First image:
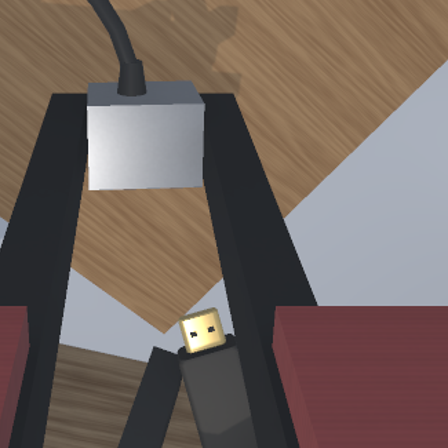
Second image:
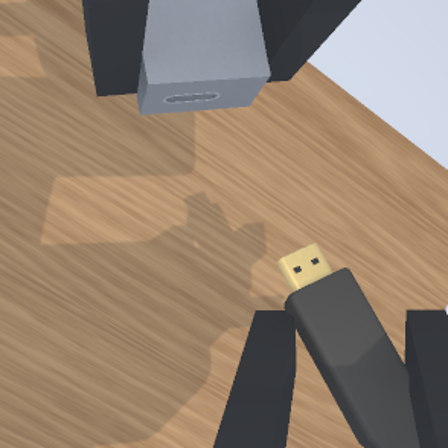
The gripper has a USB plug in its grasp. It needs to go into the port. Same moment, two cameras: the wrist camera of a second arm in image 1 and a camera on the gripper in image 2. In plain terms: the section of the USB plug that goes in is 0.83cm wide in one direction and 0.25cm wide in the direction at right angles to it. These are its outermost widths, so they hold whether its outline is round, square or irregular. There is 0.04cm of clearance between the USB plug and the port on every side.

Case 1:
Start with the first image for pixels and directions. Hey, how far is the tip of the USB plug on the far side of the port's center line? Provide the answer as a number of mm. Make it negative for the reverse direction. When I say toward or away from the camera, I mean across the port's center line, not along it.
-2

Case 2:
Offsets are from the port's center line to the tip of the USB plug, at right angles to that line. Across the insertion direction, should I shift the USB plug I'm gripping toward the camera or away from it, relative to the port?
I should shift it away from the camera.

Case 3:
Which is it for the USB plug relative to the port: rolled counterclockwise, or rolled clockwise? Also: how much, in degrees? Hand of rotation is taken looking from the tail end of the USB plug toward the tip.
1 degree counterclockwise

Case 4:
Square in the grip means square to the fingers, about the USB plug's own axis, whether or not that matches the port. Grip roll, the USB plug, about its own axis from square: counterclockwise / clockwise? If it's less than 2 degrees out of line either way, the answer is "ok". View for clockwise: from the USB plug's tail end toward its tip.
Clockwise

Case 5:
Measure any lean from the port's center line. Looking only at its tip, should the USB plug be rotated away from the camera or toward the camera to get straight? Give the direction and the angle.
Toward the camera, 13°

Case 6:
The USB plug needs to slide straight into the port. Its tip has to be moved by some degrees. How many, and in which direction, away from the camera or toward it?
13 degrees, toward the camera.

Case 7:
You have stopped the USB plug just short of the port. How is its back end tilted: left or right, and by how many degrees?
Right, 16°
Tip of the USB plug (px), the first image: (197, 313)
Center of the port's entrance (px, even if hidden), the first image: (132, 171)
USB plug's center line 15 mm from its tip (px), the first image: (217, 384)
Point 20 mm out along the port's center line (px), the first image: (133, 263)
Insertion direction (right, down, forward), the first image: [-0.01, -0.97, -0.24]
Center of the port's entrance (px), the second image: (191, 97)
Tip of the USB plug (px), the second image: (296, 252)
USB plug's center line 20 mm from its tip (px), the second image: (351, 349)
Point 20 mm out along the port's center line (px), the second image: (212, 209)
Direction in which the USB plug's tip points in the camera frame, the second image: [-0.49, -0.86, 0.16]
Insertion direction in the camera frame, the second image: [-0.19, -0.98, 0.02]
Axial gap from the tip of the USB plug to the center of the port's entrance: 30 mm
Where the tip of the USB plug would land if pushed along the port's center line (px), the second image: (265, 87)
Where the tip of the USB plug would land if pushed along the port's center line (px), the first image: (200, 175)

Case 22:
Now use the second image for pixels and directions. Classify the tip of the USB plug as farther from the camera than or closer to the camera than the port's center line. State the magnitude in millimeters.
0 mm

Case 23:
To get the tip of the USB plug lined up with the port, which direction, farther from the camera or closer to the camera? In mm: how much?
0 mm

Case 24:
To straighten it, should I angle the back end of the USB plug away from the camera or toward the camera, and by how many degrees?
Away from the camera, 11 degrees

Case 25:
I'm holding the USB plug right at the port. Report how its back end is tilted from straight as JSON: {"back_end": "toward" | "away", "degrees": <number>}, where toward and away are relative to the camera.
{"back_end": "toward", "degrees": 11}
